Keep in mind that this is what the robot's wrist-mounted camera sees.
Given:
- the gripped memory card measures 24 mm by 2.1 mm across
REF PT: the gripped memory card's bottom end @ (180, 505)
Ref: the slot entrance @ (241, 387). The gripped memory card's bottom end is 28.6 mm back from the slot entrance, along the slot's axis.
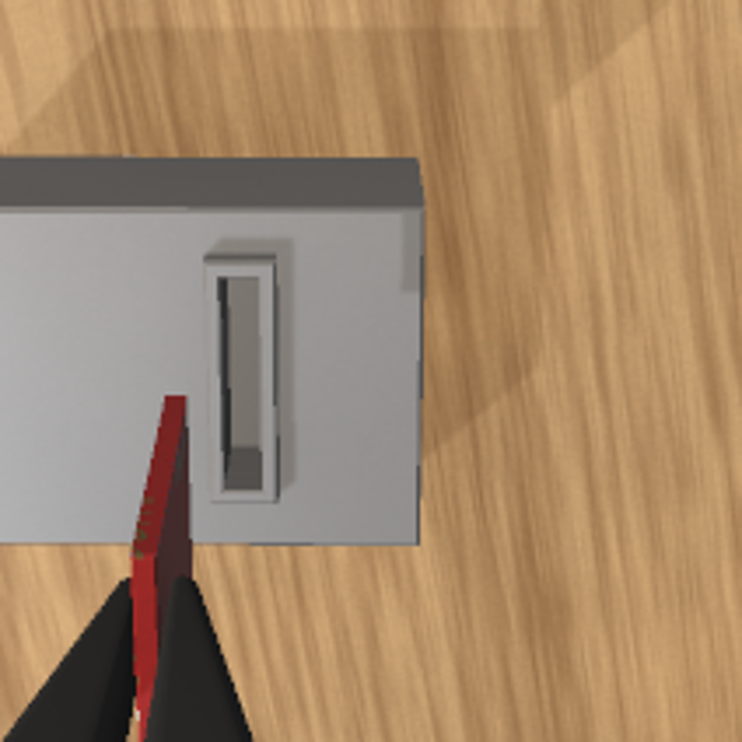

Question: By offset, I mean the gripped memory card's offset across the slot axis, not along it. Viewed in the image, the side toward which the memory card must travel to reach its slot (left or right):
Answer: Right
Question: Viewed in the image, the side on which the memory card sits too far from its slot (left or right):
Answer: Left
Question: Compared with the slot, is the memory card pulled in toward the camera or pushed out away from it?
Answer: Pushed out
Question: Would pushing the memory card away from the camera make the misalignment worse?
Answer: Yes
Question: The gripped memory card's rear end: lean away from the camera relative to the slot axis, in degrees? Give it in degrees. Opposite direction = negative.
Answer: 0.8
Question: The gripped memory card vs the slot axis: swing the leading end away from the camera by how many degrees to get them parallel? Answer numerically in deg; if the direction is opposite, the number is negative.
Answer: 0.8
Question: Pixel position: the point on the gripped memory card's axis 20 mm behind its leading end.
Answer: (161, 609)
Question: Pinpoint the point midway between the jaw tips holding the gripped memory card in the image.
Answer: (161, 598)
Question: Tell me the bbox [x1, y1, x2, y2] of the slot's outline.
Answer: [220, 278, 262, 491]
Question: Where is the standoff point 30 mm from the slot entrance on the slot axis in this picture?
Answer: (225, 505)
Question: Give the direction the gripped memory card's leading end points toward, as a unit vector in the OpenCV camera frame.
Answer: [0.00, -0.35, 0.94]
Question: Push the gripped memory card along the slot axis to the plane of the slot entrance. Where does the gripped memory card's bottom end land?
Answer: (201, 392)
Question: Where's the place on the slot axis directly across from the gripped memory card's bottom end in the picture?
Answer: (226, 499)
